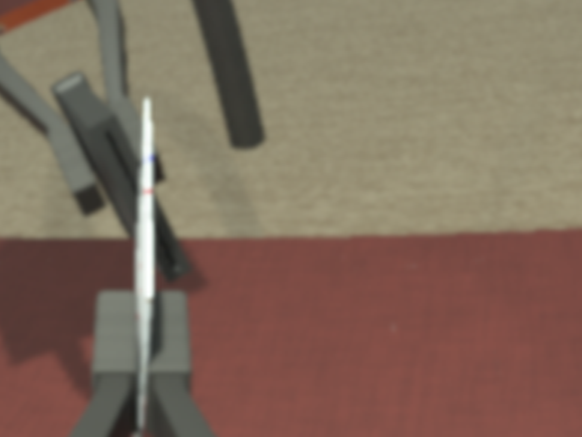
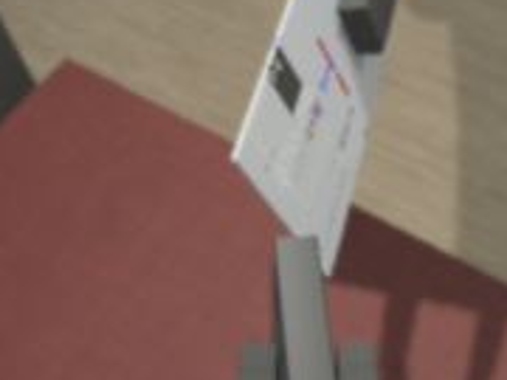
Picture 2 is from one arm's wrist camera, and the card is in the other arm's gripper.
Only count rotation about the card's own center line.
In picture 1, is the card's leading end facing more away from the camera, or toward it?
Away
